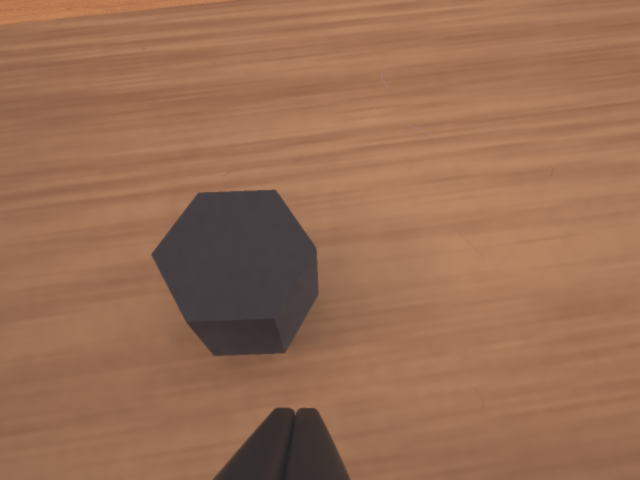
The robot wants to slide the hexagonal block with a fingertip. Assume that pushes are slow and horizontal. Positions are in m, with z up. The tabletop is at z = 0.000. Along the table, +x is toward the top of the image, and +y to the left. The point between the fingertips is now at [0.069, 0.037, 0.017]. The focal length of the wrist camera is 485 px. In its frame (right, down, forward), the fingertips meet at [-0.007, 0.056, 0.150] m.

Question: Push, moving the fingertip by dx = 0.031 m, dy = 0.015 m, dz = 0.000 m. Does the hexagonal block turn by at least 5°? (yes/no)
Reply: no

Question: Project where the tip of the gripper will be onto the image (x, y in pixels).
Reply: [252, 323]

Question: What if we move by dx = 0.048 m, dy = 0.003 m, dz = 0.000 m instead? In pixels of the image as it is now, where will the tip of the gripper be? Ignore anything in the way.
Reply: [291, 276]

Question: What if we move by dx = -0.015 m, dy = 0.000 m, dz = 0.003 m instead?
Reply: [294, 473]
